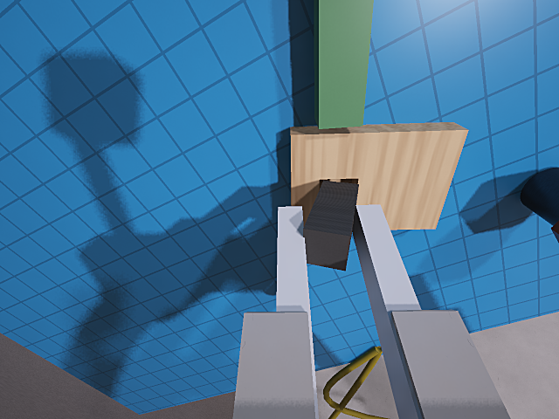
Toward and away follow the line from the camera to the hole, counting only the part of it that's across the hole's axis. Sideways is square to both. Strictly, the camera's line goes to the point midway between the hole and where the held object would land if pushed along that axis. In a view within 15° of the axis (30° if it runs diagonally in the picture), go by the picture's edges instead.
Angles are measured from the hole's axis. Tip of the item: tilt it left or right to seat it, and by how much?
Left by 16°

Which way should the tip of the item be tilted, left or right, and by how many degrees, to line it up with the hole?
Left, 16 degrees

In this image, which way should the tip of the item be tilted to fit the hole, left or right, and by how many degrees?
Left, 16 degrees

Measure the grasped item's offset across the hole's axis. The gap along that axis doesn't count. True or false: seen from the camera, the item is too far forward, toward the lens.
True
